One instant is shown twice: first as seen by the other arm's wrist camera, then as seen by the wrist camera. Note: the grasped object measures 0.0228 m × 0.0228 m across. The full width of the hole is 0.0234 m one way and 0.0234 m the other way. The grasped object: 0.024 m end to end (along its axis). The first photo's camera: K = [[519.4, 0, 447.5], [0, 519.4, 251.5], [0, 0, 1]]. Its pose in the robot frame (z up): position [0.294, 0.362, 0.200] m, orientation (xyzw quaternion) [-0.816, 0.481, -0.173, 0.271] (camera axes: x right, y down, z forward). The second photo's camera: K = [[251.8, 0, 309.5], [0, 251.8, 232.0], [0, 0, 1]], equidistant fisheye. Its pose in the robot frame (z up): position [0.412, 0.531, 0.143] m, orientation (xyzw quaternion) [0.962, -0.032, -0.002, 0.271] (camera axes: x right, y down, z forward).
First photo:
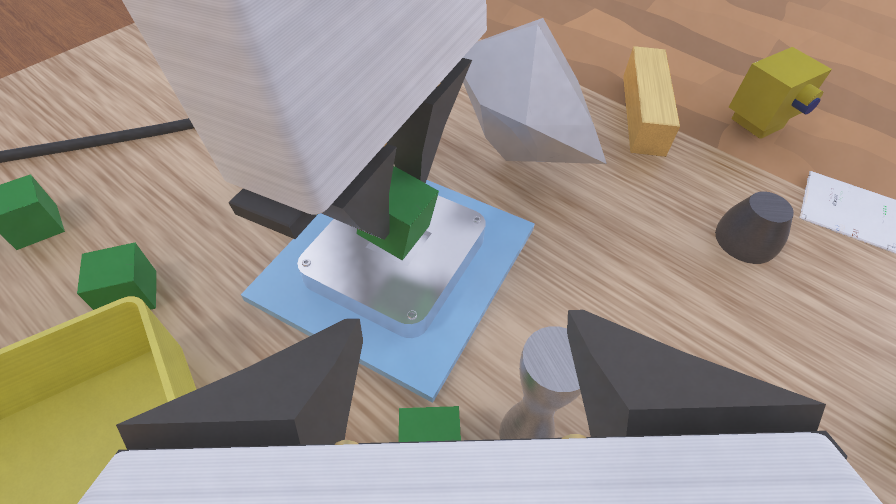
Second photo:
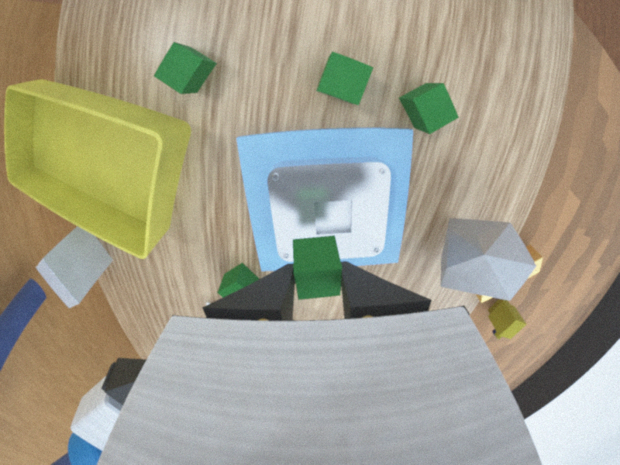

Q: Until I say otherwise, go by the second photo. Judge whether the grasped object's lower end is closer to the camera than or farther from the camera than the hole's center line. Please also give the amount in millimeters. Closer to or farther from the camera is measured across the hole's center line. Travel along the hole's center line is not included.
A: 6.1 mm farther
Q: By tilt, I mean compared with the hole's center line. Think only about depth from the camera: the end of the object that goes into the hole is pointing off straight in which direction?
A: Toward the camera
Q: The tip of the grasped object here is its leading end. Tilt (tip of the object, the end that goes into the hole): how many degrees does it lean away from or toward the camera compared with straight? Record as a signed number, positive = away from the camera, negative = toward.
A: -10°
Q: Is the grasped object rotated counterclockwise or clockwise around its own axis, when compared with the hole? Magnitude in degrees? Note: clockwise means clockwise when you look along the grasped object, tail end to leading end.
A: 0 deg
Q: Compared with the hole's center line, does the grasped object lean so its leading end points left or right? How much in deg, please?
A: 2 deg left
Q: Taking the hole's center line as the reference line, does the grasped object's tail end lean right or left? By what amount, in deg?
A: 2 deg right
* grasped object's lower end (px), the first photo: (393, 230)
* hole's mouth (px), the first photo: (399, 240)
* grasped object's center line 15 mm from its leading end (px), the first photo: (397, 208)
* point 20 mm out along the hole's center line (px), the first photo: (396, 212)
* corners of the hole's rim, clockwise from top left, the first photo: (391, 215), (431, 233), (407, 266), (365, 247)
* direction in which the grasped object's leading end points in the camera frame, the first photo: [-0.20, 0.57, 0.80]
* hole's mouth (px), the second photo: (333, 218)
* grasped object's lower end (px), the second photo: (314, 251)
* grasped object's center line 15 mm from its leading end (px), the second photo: (317, 272)
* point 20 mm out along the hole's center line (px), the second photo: (336, 234)
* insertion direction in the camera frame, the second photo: [-0.01, -0.52, 0.85]
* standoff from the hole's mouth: 25.5 mm
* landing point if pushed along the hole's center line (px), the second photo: (313, 228)
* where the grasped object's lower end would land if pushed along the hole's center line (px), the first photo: (397, 265)
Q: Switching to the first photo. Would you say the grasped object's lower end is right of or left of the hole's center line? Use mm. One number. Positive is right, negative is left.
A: -2.1
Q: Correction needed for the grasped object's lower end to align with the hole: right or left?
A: right
